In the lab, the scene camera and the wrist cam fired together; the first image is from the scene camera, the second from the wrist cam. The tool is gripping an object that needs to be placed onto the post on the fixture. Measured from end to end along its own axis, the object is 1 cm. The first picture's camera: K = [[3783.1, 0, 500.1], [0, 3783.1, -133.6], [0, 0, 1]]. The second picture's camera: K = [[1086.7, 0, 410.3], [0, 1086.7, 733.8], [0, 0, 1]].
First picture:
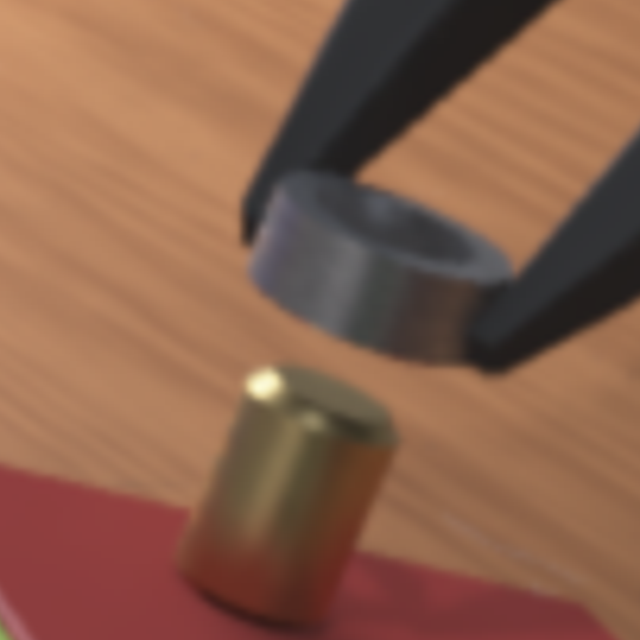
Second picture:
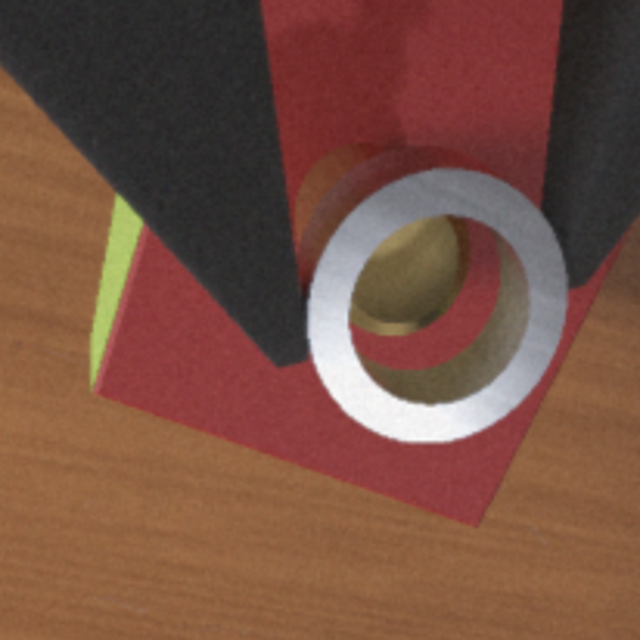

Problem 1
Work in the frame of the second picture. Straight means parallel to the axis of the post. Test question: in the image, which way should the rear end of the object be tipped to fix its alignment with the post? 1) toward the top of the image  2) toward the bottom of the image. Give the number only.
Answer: 1
